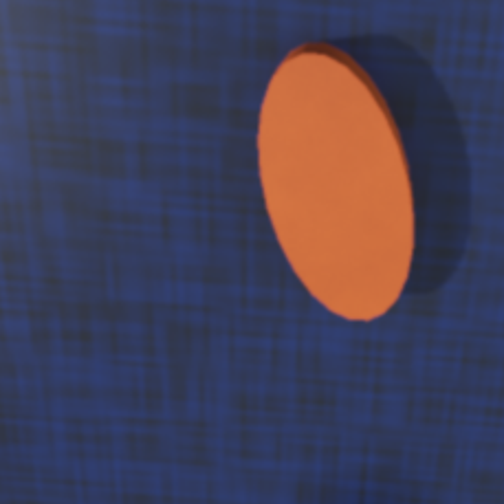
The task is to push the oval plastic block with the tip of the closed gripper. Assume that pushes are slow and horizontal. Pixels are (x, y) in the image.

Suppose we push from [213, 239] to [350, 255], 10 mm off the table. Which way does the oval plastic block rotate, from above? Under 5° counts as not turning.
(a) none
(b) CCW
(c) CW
b

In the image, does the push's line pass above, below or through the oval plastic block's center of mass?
Below it

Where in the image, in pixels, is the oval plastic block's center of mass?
[339, 186]
